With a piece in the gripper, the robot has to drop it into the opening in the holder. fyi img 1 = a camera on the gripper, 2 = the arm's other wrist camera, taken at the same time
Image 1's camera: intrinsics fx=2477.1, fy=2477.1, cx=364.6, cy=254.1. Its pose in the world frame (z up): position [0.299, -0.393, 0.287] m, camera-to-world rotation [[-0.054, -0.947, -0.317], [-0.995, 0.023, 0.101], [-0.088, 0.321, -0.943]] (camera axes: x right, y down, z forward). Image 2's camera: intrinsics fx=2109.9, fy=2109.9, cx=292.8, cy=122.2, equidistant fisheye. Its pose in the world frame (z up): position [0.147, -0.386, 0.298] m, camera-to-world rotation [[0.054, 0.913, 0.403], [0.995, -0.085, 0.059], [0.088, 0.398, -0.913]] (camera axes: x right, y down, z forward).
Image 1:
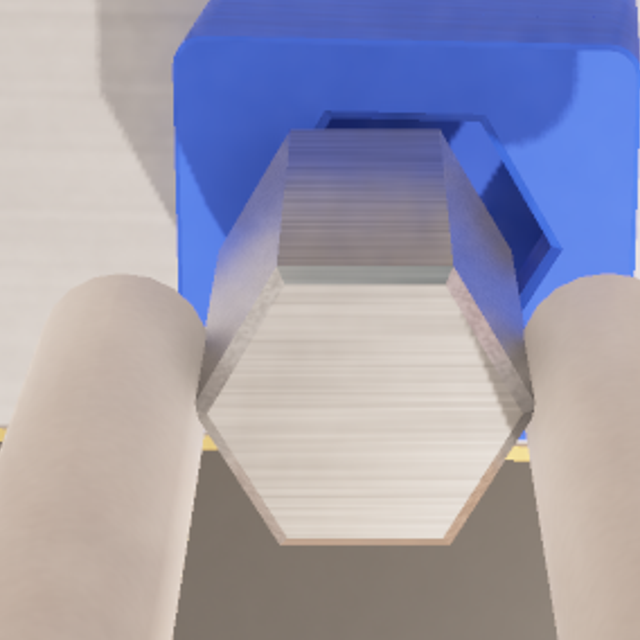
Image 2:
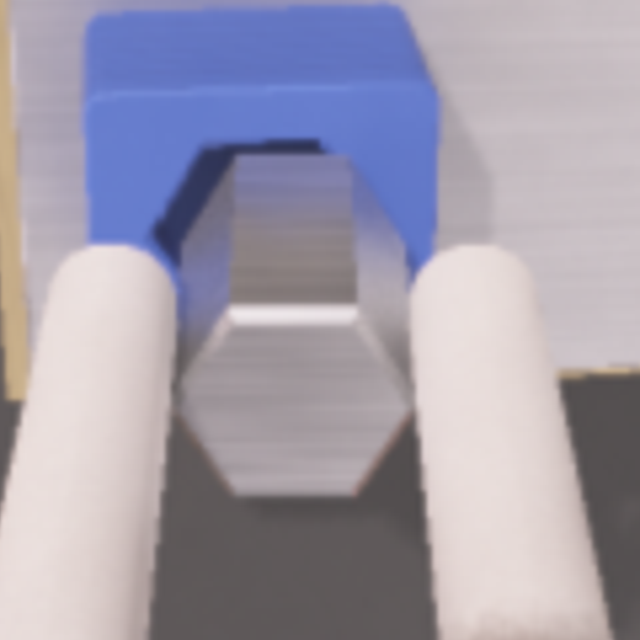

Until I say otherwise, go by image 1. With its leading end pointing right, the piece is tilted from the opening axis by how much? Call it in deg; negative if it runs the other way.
-5
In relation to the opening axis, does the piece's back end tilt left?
no
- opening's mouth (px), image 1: (404,245)
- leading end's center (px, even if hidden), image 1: (365,247)
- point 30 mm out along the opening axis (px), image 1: (369,395)
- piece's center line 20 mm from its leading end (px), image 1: (365,343)
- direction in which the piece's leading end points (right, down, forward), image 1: [0.00, -0.32, 0.95]
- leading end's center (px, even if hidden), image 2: (293,239)
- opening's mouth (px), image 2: (263,235)
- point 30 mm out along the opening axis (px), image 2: (290,390)
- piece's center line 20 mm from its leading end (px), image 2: (293,338)
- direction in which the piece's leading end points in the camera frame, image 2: [0.00, -0.40, 0.92]
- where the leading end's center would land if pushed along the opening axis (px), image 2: (292,234)
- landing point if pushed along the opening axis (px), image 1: (366,242)
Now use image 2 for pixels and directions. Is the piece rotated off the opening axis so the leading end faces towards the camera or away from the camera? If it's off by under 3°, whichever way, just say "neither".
neither
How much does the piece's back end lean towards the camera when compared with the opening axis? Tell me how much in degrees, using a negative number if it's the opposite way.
1
